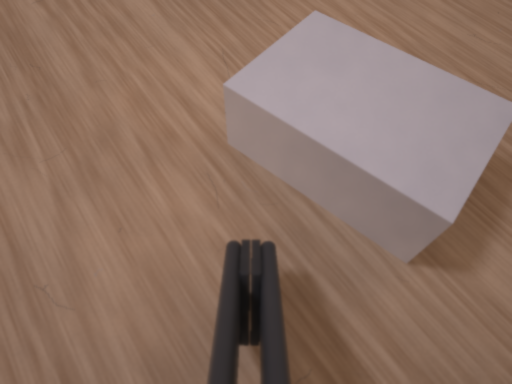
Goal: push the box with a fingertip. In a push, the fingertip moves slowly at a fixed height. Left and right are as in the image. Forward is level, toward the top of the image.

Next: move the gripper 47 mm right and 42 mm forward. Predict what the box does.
It slides, and turns counterclockwise by about 40° (seen from above).

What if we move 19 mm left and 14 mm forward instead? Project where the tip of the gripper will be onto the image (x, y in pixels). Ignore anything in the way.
(183, 225)

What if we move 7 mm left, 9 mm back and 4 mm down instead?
(224, 312)

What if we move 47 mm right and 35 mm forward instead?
(400, 164)
